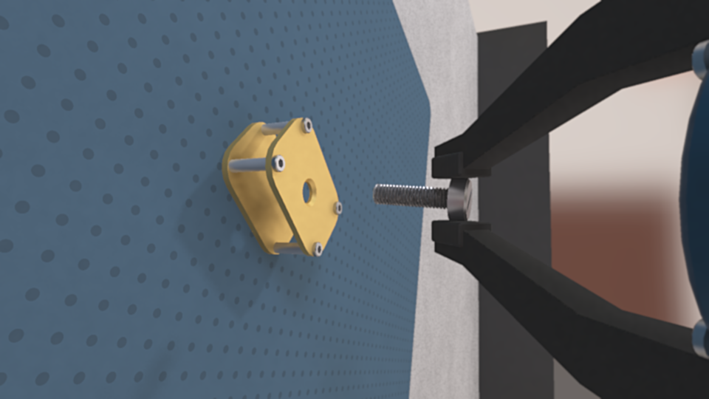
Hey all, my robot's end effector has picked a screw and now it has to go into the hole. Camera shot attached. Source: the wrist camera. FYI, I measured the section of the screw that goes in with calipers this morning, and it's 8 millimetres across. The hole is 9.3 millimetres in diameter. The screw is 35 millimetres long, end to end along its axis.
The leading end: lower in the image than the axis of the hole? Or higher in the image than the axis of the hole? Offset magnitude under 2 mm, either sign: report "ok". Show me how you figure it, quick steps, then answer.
Leading end at [376, 194], hole at [309, 192]
Gap along the axis ≈ 31.1 mm
Pushed straight in, it lands at [305, 195]
Its miss has a component of 2.8 px toward the bottom of the picture
Scale that way ≈ 2.39 px/mm
Offset = 2.8 / 2.39 = 1.2 mm
Final answer: ok

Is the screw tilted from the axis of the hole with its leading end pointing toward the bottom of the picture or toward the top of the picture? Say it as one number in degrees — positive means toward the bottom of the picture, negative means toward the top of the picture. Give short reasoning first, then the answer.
Leading end at [376, 194]
30 mm back along its center line: [455, 199]
If it were straight, that would be at [455, 192]
The difference has a component of 6.8 px toward the bottom of the picture
At about 2.81 px/mm, that's 6.8 / 2.81 = 2.4 mm
Its tail end leans asin(2.4 / 30) = 5° that way, so its leading end points toward the top of the picture
Final answer: -5

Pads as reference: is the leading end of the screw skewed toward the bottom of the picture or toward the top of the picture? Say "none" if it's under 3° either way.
Up

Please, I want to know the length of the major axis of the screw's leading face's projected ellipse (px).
20 px

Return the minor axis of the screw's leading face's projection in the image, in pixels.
7 px

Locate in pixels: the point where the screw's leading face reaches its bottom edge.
[375, 203]

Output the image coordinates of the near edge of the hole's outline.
[304, 192]

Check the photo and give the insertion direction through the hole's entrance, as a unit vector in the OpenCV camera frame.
[-0.92, 0.01, 0.39]

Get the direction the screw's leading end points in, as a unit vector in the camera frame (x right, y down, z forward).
[-0.92, -0.07, 0.40]

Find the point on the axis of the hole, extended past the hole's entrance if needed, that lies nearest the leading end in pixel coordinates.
[379, 190]
